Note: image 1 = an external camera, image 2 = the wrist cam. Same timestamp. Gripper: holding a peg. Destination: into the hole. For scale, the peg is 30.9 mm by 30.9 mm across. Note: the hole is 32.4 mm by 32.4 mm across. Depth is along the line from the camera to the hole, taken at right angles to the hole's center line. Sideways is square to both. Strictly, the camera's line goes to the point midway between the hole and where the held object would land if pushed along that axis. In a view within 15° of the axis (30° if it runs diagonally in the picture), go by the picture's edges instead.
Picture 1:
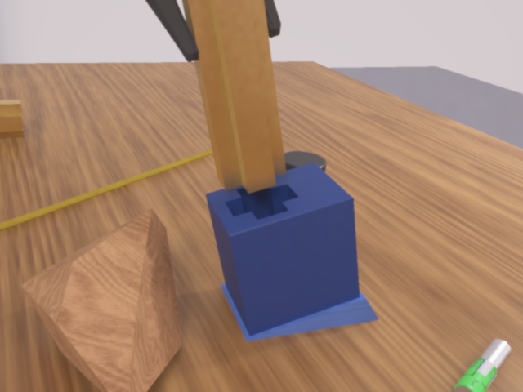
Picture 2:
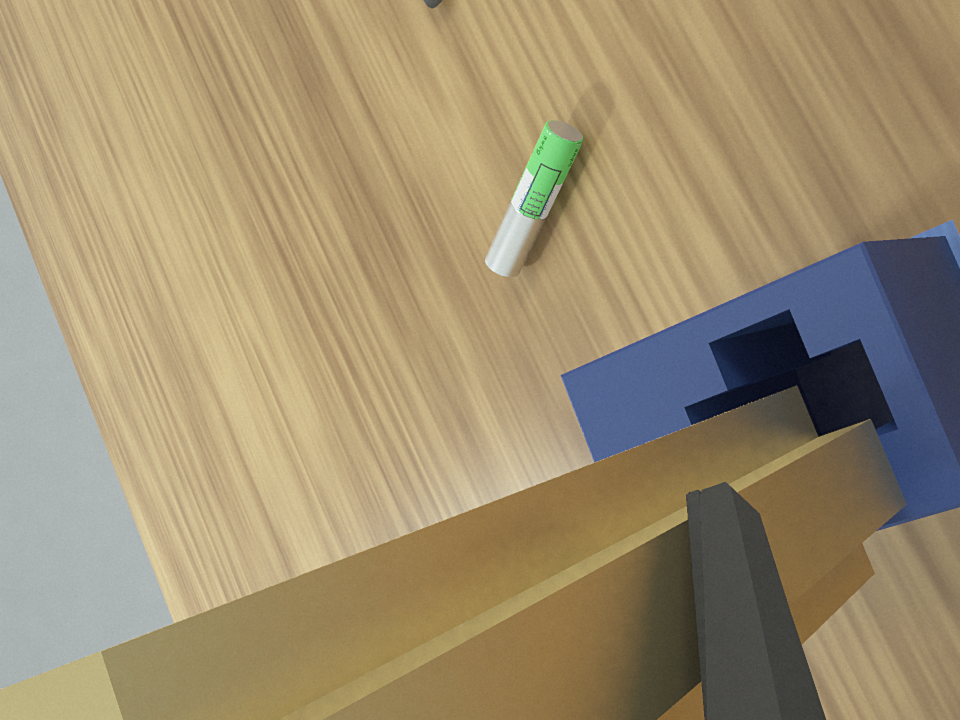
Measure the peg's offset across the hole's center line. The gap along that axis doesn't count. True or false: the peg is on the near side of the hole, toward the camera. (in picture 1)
False

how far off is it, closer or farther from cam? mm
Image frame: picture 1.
farther, 10.9 mm
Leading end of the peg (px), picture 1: (252, 176)
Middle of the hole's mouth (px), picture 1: (261, 199)
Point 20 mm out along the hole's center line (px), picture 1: (255, 162)
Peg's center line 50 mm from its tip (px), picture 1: (235, 75)
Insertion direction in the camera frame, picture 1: [0.14, 0.86, 0.49]
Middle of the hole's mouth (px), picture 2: (785, 417)
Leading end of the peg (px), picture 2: (795, 491)
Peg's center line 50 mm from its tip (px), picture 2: (659, 575)
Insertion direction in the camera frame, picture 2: [0.56, -0.11, 0.82]
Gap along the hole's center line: 7.6 mm
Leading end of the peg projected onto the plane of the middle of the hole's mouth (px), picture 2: (810, 481)
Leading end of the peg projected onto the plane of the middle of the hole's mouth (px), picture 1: (254, 189)

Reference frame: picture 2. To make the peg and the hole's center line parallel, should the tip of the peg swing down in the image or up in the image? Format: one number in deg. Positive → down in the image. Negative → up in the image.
0
